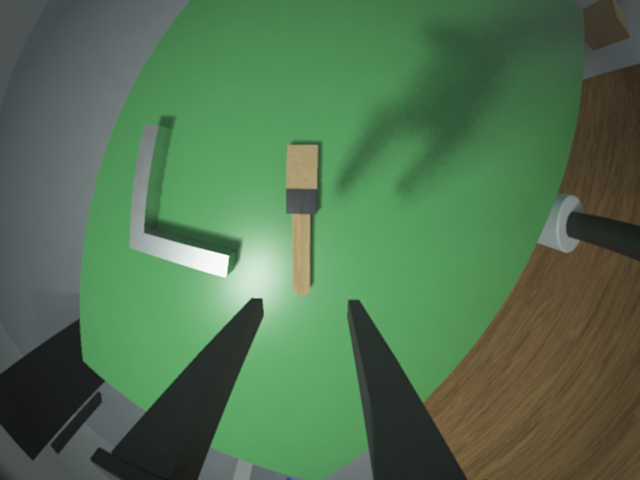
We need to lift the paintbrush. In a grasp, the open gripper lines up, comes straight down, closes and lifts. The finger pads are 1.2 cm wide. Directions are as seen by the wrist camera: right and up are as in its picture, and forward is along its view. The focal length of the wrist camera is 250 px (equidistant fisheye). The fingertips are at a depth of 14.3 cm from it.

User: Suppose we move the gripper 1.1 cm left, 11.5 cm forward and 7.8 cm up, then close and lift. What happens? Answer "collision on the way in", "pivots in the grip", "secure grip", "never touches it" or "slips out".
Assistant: secure grip
